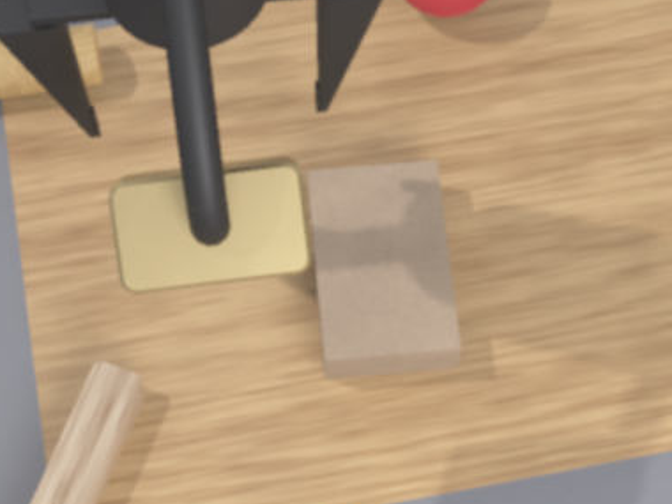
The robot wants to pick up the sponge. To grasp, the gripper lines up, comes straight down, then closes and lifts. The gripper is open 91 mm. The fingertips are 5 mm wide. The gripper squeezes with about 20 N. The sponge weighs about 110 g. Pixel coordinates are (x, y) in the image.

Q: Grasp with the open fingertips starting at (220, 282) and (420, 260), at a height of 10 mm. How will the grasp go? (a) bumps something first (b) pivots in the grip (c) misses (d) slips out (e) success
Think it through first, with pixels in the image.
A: Way in: a finger hits the sponge at (423, 242).
Answer: a
